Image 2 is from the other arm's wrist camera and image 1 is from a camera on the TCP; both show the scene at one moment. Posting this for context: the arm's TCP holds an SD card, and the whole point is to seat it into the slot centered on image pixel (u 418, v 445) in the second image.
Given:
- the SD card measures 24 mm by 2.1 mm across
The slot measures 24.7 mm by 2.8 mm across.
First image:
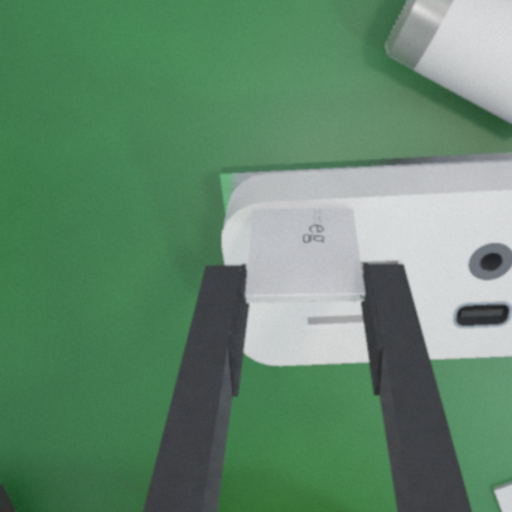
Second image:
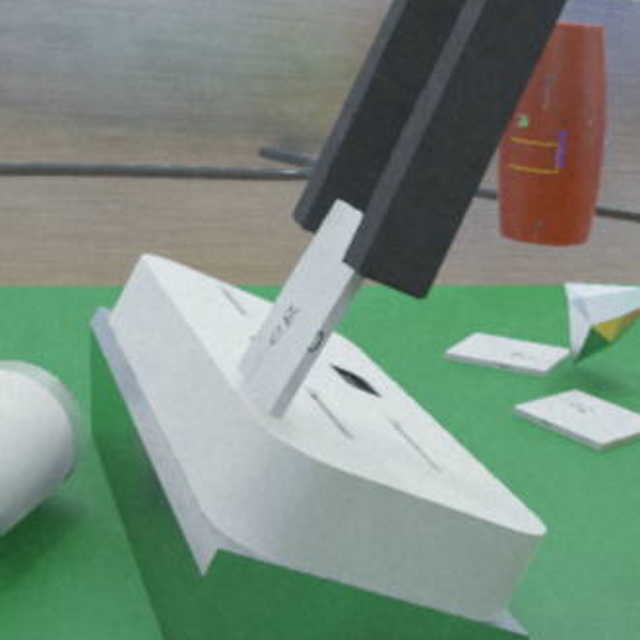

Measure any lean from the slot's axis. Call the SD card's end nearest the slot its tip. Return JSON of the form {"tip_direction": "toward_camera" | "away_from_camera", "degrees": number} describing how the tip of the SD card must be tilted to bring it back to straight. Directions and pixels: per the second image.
{"tip_direction": "away_from_camera", "degrees": 1.8}
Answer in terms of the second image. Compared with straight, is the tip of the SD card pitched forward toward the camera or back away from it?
The tip is pitched forward toward the camera.
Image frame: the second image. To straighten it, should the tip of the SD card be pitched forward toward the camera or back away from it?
The tip should be pitched back away from the camera.
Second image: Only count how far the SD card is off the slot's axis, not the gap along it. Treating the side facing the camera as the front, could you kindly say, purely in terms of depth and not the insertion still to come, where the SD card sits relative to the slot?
In front of it
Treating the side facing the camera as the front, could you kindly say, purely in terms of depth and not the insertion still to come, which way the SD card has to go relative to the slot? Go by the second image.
Toward the back
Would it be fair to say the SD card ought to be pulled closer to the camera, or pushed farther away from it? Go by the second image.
pushed
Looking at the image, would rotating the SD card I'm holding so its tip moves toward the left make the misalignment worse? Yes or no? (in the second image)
Yes
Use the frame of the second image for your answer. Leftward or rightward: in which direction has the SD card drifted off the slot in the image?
Leftward
